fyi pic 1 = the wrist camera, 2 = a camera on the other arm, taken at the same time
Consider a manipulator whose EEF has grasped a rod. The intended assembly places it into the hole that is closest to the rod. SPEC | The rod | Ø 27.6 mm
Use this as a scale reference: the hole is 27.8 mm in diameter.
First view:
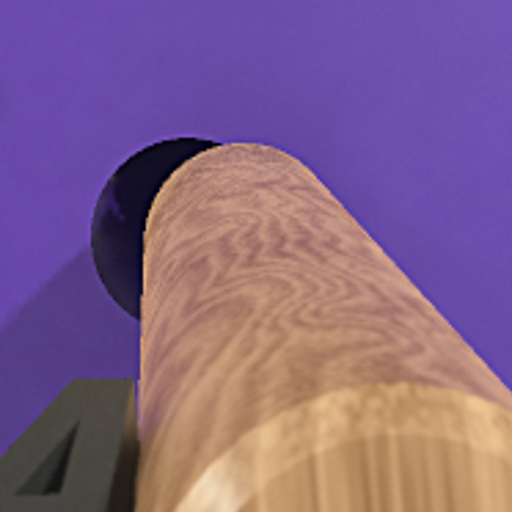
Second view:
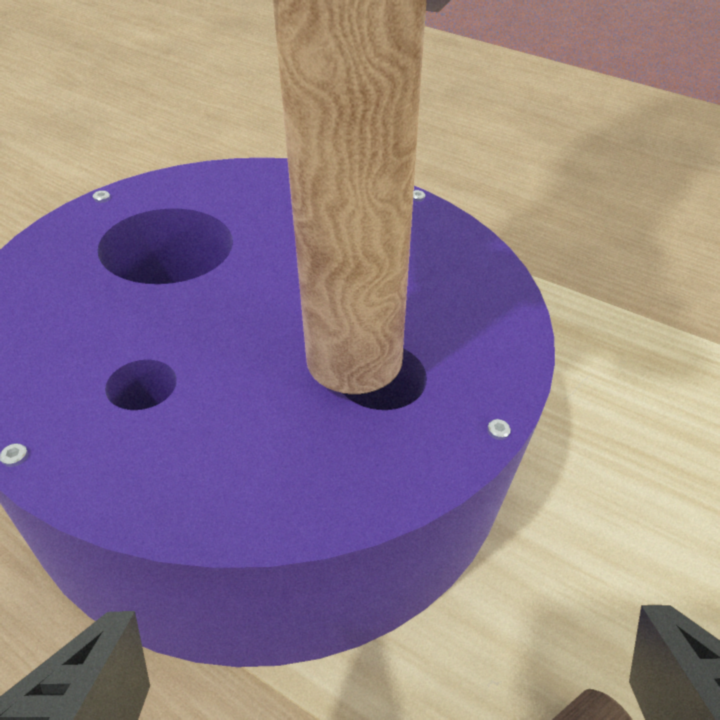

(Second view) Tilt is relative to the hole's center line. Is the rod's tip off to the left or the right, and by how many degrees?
The right, 4°
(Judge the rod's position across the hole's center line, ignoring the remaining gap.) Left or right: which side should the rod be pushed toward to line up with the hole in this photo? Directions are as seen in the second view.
right
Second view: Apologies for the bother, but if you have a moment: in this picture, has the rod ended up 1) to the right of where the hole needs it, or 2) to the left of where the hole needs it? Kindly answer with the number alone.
2
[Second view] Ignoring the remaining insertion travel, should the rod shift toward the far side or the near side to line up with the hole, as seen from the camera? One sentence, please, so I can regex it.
It should shift toward the far side.
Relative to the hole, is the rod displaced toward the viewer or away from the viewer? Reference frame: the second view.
Toward the viewer
